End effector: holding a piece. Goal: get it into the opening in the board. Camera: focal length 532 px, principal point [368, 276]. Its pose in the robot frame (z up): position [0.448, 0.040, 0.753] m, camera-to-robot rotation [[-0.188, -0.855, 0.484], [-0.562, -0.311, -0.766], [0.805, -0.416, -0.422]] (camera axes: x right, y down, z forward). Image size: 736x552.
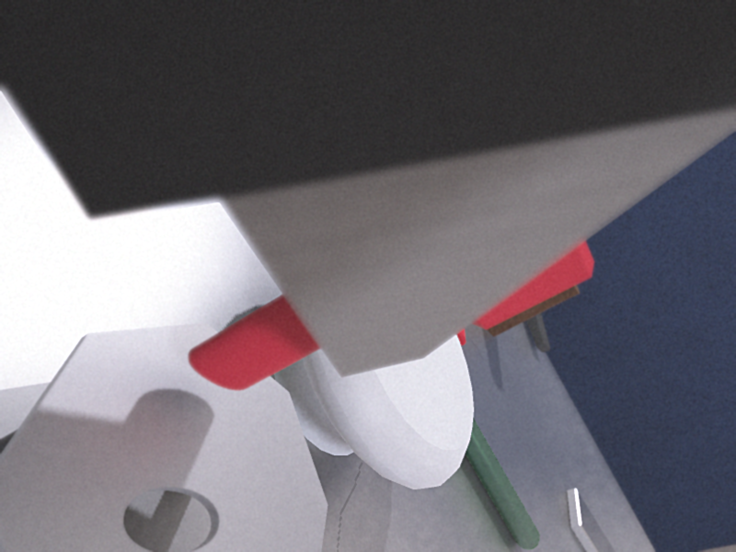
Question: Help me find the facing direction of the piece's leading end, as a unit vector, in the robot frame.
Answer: [-0.11, 0.09, -0.99]

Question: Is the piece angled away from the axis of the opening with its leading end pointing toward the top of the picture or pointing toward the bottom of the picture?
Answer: Down

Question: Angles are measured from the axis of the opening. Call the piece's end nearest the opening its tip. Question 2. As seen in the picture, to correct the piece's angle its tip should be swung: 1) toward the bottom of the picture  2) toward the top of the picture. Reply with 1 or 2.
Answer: 2

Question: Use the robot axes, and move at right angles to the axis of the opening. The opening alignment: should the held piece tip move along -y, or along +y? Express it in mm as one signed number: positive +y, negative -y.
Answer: 3.2

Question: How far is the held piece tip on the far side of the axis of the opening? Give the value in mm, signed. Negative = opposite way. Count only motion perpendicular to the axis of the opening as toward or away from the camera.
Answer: 9.4

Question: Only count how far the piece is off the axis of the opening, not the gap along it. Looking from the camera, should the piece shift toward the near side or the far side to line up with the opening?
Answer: Near side

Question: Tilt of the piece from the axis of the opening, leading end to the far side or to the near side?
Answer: Near side

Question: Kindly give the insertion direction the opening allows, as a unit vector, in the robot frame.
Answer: [0.00, 0.00, -1.00]

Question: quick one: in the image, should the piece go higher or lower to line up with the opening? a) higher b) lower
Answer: b

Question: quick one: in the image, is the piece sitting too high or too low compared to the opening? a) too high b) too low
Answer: a

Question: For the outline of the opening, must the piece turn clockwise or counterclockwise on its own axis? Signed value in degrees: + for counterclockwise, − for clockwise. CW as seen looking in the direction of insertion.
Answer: 0
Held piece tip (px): [217, 371]
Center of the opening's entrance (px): [175, 519]
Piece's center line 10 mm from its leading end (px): [276, 337]
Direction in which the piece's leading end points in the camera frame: [-0.83, 0.48, 0.29]
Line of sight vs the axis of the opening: 39 deg
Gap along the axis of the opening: 4.7 mm
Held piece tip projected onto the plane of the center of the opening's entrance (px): [193, 383]
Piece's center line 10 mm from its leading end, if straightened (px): [273, 343]
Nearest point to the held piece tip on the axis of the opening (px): [202, 510]
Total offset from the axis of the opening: 17.3 mm
